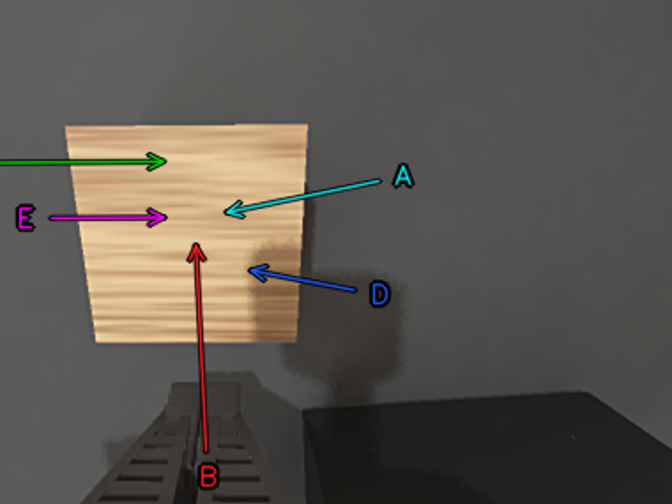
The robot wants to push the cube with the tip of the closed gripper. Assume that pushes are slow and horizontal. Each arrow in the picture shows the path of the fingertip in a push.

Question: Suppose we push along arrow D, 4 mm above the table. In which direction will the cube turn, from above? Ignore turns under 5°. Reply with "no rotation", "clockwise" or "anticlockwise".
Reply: clockwise
